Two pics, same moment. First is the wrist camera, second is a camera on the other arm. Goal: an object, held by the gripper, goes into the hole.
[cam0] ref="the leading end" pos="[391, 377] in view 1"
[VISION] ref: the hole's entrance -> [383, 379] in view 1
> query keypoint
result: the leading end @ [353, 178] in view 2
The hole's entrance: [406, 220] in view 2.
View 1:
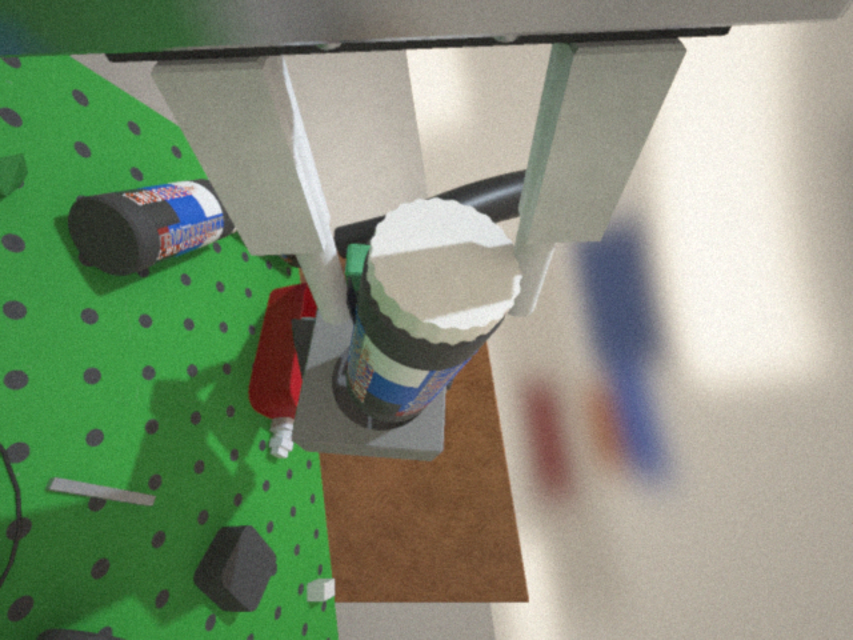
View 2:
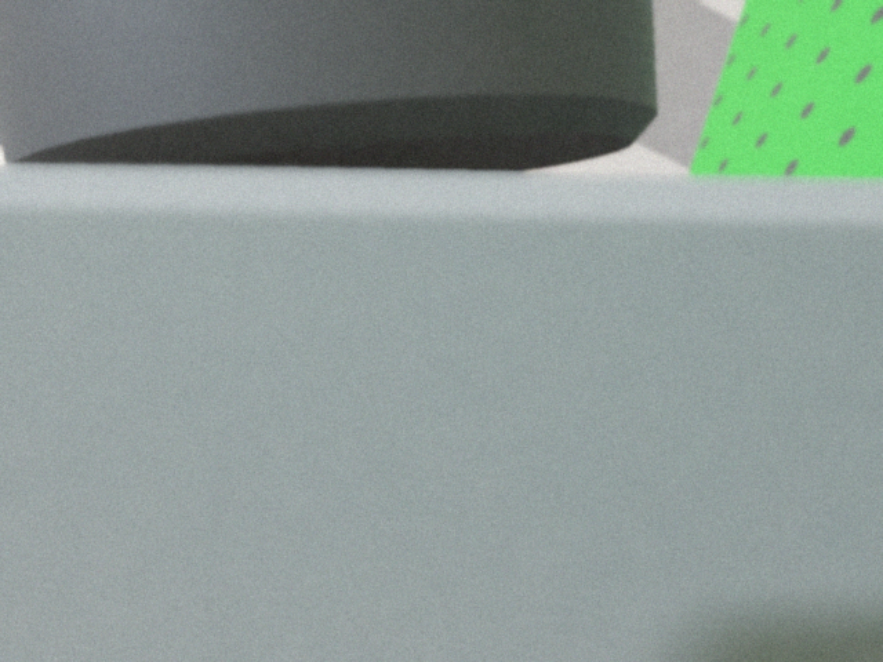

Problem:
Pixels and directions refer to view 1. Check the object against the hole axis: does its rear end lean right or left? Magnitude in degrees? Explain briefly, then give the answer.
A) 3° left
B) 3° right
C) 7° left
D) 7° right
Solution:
Leading end at [391, 377]
50 mm back along its center line: [406, 346]
If it were straight, that would be at [394, 347]
The difference has a component of 11.7 px right
At about 1.95 px/mm, that's 11.7 / 1.95 = 6.0 mm
Its rear end leans asin(6.0 / 50) = 7° that way, so its leading end points left
Final answer: D
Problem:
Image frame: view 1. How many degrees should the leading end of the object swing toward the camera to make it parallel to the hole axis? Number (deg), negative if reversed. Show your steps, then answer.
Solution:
Leading end at [391, 377]
50 mm back along its center line: [406, 346]
If it were straight, that would be at [394, 347]
The difference has a component of 2.1 px away from the camera
At about 1.81 px/mm, that's 2.1 / 1.81 = 1.2 mm
Its rear end leans asin(1.2 / 50) = 1° that way, so its leading end points toward the camera
Final answer: -1
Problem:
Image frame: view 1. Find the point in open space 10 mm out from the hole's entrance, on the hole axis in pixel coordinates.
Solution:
[383, 374]
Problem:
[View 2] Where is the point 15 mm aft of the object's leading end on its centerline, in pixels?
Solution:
[333, 15]
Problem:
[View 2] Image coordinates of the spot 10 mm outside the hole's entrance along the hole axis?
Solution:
[407, 115]
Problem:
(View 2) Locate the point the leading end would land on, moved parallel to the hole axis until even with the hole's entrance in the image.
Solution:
[353, 219]
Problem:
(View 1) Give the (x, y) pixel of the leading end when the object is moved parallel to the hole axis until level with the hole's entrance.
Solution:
[391, 379]
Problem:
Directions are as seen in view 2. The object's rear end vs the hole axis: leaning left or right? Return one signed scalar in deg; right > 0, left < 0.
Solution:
-7
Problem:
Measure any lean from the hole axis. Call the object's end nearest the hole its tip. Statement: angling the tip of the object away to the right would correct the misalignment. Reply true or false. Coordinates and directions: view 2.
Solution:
false
